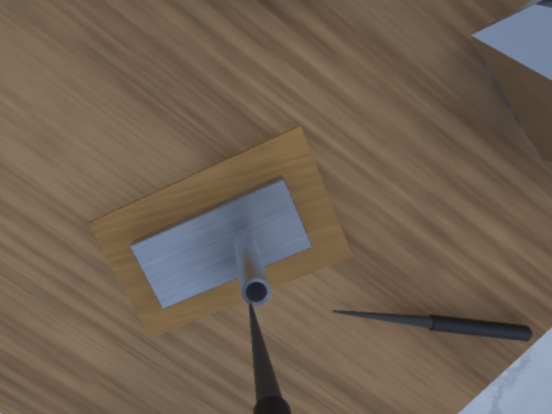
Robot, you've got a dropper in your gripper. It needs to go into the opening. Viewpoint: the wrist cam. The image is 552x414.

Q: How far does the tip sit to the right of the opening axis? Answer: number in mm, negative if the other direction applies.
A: -2.7
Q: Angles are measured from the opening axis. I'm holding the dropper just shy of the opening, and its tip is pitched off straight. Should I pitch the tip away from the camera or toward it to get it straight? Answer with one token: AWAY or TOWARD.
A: AWAY
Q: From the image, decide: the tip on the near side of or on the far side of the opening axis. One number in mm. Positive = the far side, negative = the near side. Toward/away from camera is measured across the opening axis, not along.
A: 3.8
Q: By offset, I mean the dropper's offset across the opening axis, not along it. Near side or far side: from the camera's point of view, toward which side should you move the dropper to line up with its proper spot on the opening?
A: Near side
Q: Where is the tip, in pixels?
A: (250, 304)
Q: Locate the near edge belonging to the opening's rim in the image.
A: (254, 282)
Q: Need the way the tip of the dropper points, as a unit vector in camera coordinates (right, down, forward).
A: [0.03, -0.29, 0.96]
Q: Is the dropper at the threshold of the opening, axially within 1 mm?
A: yes
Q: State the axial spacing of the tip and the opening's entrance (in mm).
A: 0.2 mm
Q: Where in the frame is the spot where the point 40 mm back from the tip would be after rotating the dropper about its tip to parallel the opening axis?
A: (265, 381)
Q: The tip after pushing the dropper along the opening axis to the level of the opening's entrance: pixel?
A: (250, 304)
